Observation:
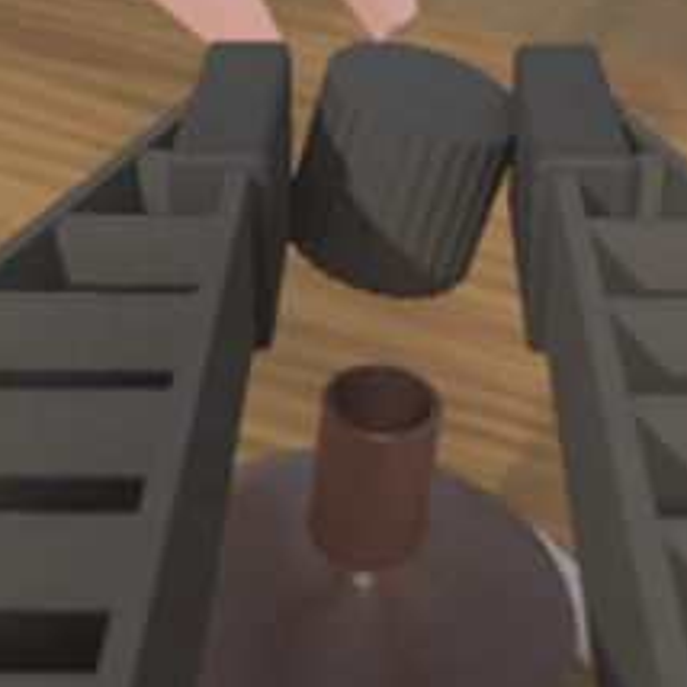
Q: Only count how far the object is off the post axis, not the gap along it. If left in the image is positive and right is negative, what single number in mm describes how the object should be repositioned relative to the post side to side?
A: -2.4 mm
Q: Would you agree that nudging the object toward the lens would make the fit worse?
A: No
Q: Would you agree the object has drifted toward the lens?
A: No
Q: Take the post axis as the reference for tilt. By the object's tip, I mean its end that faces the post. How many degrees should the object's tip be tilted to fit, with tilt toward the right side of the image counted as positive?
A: 9°
